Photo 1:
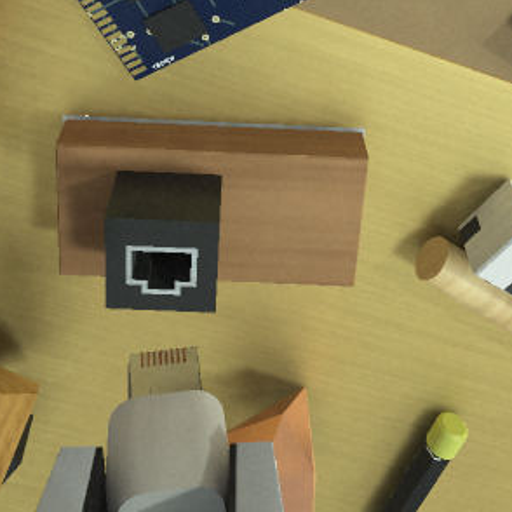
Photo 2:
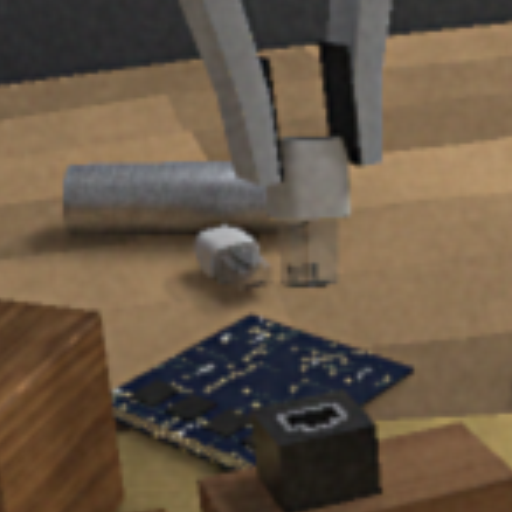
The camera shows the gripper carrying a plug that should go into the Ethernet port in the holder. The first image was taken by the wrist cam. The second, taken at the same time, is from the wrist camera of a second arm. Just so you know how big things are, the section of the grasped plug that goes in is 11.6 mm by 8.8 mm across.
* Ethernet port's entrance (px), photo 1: (161, 266)
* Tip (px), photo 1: (164, 366)
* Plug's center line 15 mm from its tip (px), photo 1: (167, 429)
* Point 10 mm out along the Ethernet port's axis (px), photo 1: (156, 299)
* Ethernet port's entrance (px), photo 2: (312, 416)
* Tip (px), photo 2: (309, 283)
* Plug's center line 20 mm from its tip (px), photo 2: (308, 195)
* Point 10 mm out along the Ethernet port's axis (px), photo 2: (308, 376)
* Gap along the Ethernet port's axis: 31 mm
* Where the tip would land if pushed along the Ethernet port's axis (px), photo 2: (320, 408)
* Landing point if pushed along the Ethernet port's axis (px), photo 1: (177, 252)
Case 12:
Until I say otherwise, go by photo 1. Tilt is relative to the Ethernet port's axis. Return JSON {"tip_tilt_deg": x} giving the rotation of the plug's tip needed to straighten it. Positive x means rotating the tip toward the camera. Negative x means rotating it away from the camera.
{"tip_tilt_deg": 8}
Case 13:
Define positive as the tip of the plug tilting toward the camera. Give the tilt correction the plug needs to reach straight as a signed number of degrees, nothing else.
8
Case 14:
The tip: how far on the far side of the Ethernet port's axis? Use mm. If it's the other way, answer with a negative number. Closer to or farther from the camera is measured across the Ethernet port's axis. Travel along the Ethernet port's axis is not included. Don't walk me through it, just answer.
-4
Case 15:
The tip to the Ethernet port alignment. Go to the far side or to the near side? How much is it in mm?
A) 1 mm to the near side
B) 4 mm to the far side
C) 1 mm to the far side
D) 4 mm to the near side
B
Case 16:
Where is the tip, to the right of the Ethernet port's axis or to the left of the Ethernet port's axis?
Right
